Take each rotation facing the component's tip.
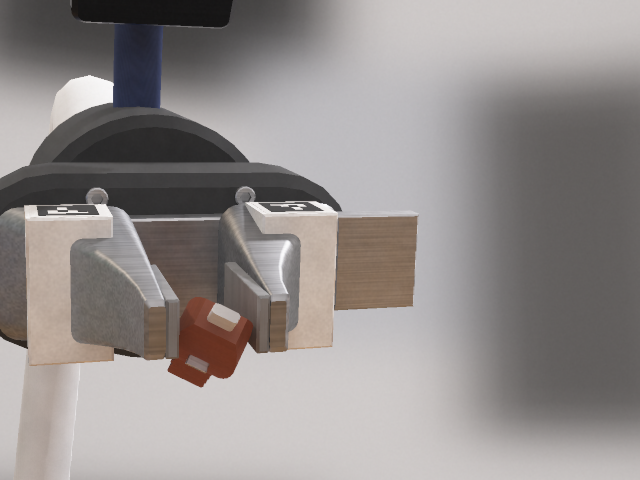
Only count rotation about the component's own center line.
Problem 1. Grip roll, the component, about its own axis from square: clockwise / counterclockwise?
Clockwise
